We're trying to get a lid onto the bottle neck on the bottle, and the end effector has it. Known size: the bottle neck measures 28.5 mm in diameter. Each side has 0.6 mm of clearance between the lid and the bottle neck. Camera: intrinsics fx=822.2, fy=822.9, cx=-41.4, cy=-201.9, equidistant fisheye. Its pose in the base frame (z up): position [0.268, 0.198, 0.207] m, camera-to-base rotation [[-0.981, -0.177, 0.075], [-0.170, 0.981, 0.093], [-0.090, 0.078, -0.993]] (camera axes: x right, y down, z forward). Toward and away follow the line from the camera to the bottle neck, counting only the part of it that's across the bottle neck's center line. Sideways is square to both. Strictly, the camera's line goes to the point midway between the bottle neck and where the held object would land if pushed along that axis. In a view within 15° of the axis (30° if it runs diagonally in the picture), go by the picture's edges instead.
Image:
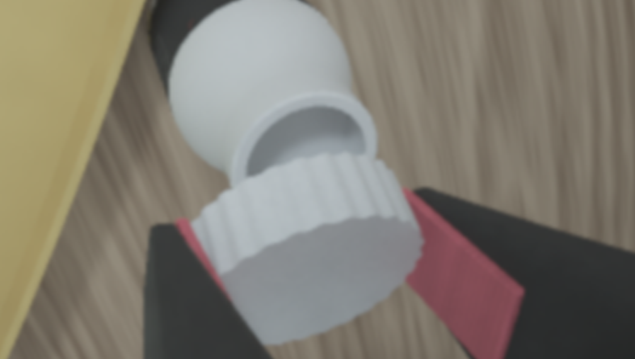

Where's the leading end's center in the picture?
(290, 227)
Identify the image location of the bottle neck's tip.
(306, 162)
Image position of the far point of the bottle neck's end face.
(332, 211)
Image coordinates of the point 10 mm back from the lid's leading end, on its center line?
(309, 281)
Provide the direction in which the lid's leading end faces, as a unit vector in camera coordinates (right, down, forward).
[0.00, -0.42, 0.91]
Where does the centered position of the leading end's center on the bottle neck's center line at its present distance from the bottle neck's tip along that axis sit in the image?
(357, 247)
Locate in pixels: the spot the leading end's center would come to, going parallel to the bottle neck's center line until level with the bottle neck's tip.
(248, 141)
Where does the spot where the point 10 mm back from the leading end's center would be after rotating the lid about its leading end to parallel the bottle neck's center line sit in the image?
(309, 265)
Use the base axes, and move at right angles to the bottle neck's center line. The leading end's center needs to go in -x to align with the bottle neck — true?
Yes
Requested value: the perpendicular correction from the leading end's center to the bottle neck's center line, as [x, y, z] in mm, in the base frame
[-12.6, 3.1, 0.0]
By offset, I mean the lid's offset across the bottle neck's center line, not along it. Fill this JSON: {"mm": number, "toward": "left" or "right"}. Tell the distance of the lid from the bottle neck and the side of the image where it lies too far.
{"mm": 7.3, "toward": "left"}
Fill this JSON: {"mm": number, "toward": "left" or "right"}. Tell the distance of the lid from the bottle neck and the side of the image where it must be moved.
{"mm": 7.3, "toward": "right"}
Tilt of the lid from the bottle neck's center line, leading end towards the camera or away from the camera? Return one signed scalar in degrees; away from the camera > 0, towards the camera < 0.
-20
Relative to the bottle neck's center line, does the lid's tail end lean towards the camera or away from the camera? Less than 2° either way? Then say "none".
Away
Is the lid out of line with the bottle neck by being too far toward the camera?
Yes
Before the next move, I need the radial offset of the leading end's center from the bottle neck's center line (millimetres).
12.9
